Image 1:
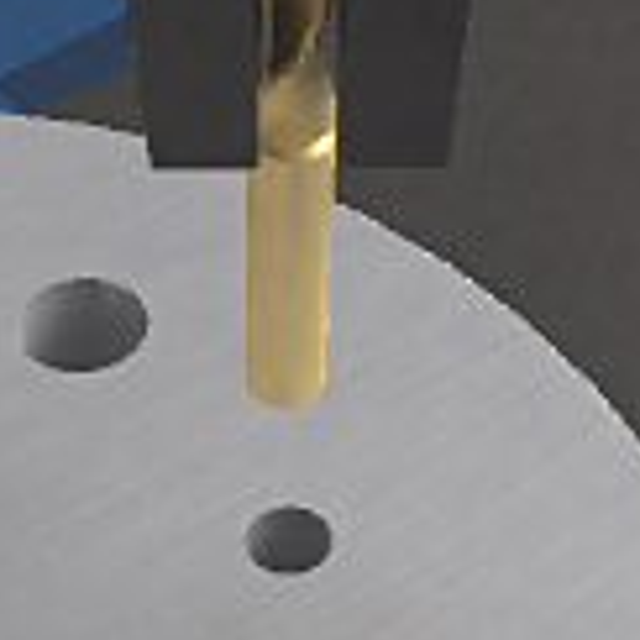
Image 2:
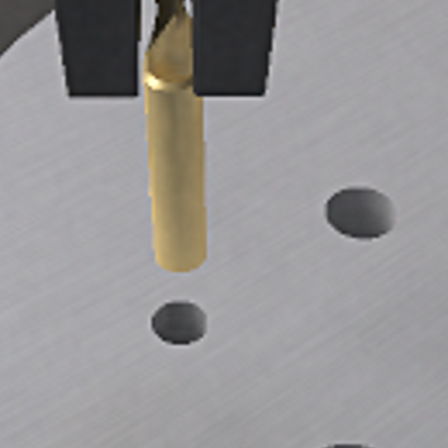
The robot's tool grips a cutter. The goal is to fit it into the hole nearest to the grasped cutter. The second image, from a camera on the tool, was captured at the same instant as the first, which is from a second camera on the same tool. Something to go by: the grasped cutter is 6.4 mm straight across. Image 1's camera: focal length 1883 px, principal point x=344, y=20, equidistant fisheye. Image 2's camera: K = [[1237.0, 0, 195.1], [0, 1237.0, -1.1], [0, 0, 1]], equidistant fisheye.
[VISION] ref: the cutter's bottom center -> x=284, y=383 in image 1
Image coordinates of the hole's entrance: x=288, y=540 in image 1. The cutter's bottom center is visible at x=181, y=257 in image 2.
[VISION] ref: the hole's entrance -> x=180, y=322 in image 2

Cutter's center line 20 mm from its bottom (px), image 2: x=175, y=129
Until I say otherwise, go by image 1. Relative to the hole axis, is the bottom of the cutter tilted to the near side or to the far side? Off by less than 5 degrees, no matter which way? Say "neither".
neither
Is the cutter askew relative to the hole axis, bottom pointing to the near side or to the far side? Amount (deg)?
3 degrees to the far side
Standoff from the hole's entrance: 16.4 mm
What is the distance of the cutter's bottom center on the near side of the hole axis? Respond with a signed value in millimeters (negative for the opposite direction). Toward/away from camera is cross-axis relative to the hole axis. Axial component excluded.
-3.2
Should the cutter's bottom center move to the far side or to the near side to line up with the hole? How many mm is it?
3.2 mm to the near side
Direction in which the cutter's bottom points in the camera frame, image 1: [-0.04, 0.78, 0.63]
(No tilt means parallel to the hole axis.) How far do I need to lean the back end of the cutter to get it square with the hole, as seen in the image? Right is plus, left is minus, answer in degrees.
-2°
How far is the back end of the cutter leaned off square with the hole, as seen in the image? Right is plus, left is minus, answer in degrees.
2°
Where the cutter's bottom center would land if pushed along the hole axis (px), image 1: x=287, y=512
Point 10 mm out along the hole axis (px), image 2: x=179, y=273
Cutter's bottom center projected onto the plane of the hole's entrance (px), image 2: x=181, y=341
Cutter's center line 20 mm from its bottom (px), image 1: x=288, y=209
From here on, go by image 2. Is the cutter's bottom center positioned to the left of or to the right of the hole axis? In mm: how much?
0.1 mm right
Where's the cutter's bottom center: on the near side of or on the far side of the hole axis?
Near side
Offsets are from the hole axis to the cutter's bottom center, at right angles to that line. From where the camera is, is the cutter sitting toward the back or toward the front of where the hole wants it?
front
